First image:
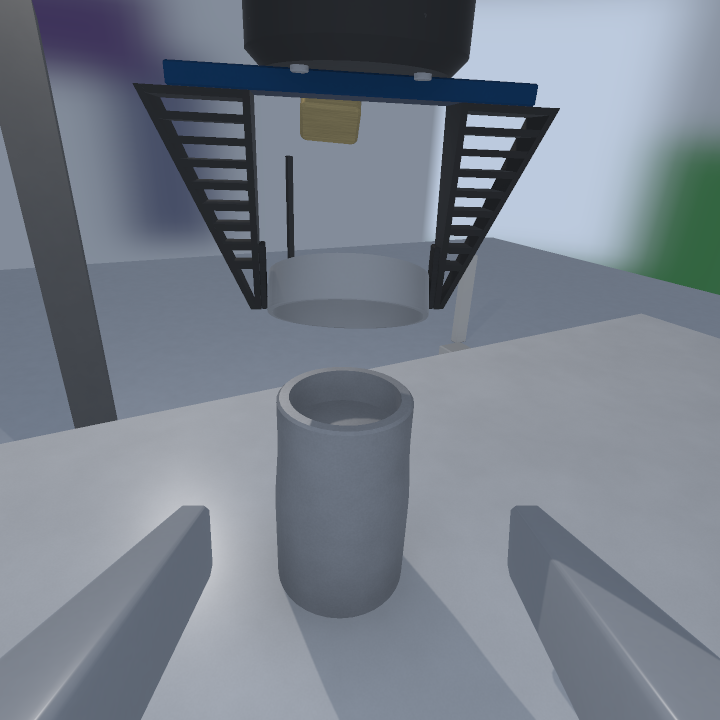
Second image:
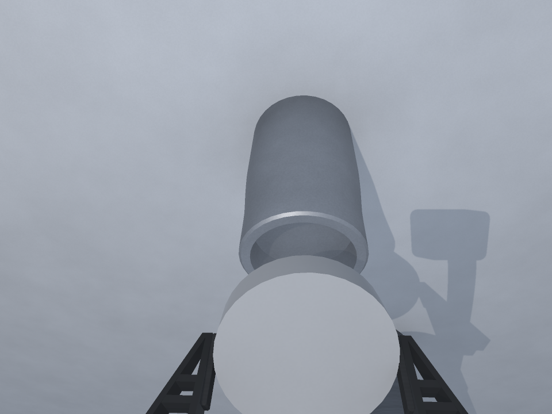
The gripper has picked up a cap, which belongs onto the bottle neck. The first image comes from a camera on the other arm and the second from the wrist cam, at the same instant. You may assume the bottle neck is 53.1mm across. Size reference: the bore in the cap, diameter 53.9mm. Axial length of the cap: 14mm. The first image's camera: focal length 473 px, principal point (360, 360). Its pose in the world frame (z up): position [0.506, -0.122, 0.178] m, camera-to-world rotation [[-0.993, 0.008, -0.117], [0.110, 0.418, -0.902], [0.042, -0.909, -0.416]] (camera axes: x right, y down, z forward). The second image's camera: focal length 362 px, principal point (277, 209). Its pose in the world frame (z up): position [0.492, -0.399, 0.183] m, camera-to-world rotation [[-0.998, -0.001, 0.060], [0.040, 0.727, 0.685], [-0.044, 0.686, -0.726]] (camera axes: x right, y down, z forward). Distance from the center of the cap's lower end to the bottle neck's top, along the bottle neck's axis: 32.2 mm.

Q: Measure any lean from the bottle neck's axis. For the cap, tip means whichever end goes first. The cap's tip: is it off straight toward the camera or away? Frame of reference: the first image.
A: Toward, by 30°.
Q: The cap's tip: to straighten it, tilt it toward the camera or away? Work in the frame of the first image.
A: Away, by 30°.
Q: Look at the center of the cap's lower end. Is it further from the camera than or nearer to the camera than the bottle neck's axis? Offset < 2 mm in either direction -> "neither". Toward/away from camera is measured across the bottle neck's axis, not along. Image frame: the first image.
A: neither
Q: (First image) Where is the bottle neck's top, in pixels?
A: (345, 395)
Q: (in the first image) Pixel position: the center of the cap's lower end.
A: (348, 316)
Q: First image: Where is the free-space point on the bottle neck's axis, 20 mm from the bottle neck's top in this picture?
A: (347, 347)
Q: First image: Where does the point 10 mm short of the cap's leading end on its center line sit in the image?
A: (349, 288)
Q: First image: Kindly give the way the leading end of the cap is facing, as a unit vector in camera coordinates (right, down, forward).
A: [-0.03, 1.00, -0.09]
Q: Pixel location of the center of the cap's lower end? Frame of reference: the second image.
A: (303, 332)
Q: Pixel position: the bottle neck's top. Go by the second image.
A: (302, 259)
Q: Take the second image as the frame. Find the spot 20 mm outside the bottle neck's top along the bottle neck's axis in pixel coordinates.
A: (303, 302)
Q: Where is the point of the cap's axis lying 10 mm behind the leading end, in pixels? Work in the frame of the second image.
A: (305, 350)
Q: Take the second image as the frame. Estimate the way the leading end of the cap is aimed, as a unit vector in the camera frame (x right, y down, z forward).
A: [0.01, -0.24, 0.97]
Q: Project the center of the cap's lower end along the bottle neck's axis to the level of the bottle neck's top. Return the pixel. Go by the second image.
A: (302, 259)
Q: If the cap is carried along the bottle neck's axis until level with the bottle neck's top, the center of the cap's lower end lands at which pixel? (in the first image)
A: (345, 394)
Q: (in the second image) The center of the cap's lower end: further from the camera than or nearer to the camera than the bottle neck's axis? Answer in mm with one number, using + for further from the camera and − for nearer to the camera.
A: -0.2
